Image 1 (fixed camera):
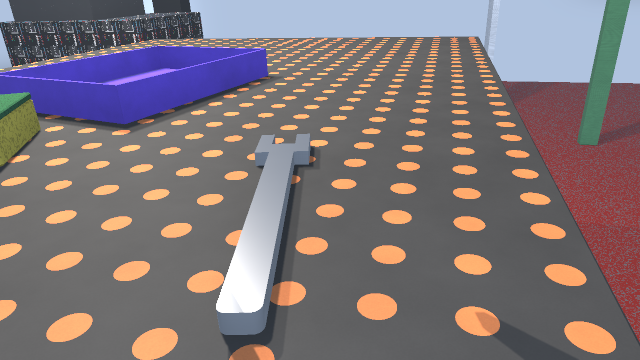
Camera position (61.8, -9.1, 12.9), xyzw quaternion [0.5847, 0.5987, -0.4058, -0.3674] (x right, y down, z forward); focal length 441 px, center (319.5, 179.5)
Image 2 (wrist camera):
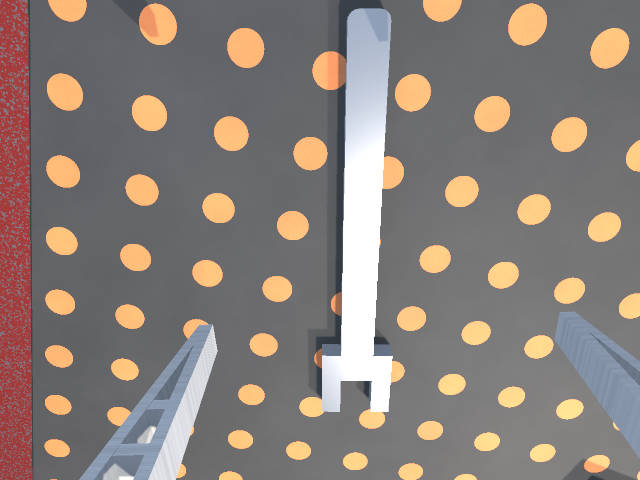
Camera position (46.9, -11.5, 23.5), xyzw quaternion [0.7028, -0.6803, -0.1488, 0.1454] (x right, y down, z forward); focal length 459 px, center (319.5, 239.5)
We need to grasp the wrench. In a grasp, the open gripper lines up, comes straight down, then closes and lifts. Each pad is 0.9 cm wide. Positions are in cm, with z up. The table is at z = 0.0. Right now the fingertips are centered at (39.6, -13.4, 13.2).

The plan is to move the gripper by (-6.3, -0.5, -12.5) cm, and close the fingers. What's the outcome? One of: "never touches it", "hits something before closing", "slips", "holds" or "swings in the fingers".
holds
